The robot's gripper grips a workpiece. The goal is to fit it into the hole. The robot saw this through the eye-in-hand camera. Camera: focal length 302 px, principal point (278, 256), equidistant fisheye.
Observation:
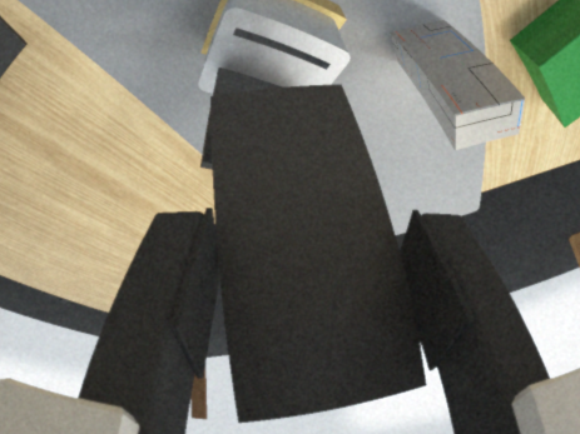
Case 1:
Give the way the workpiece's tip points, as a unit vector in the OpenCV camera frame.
[-0.14, -0.94, 0.31]
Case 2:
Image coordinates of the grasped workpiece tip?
(276, 91)
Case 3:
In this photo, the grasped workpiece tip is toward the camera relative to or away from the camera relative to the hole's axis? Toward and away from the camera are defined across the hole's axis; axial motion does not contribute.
Toward
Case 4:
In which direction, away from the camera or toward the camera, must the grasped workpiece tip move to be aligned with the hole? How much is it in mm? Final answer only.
Away, 3 mm
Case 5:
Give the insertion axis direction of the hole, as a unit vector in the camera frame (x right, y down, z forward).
[-0.02, -0.93, 0.37]
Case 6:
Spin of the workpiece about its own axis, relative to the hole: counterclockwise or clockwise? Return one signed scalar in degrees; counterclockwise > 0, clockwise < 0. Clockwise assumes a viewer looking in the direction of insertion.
26
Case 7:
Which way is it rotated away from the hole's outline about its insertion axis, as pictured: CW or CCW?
CCW
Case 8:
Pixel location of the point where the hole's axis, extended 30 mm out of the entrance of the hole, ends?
(287, 90)
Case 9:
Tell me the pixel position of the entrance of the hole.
(284, 48)
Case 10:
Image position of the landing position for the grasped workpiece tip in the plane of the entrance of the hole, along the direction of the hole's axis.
(275, 43)
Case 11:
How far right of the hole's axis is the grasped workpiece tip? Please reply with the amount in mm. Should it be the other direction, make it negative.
-3
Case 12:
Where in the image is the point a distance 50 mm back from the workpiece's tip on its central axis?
(307, 238)
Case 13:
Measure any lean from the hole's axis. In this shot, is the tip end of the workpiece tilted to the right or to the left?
It's tilted to the left.
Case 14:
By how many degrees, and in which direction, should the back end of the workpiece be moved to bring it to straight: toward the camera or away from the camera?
4°, toward the camera
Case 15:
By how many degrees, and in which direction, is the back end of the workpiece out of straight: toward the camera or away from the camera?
4°, away from the camera
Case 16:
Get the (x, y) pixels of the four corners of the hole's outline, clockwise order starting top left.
(235, 27), (331, 63), (326, 70), (232, 35)
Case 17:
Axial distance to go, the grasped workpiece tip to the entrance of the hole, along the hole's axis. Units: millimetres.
34 mm
